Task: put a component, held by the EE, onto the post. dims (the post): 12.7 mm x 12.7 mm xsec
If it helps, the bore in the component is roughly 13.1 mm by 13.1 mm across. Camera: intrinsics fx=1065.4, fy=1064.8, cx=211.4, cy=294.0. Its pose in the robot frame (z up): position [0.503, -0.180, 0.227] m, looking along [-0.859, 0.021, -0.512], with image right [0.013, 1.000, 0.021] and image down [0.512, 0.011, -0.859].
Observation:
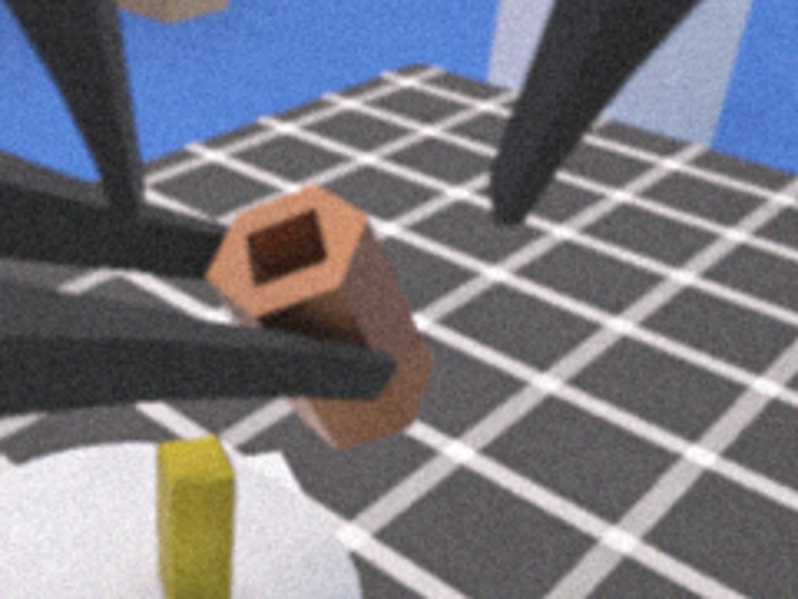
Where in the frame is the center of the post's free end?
(195, 456)
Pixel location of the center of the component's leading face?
(363, 388)
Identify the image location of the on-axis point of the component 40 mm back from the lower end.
(289, 254)
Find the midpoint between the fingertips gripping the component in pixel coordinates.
(351, 322)
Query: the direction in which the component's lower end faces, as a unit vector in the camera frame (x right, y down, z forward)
[0.40, 0.61, 0.68]
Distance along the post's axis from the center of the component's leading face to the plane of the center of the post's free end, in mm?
8.3 mm
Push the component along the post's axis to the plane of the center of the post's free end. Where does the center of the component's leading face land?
(359, 422)
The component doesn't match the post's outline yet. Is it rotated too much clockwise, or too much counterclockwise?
It's rotated too much clockwise.
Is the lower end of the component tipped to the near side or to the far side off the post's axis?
Far side
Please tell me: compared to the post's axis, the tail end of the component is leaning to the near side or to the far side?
Near side
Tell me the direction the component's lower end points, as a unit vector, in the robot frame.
[-0.26, 0.42, -0.87]
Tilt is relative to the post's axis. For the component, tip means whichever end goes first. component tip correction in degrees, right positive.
-23
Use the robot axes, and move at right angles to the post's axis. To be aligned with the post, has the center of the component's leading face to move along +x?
Yes
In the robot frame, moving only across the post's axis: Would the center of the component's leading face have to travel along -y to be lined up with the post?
Yes
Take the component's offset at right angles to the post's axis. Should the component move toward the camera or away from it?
toward
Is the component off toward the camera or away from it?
away
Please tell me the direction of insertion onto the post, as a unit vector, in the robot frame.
[0.00, 0.00, -1.00]
